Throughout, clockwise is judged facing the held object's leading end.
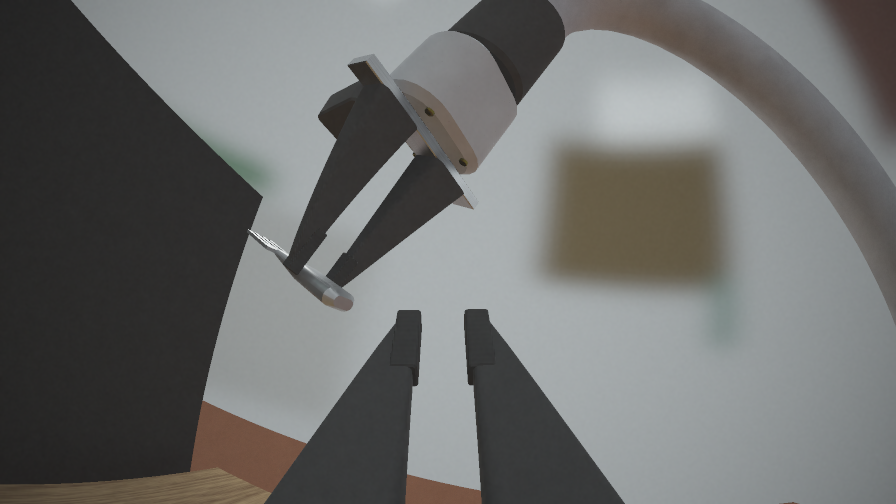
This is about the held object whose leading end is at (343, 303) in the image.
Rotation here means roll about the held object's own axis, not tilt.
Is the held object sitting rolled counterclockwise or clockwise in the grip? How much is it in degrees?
12° counterclockwise
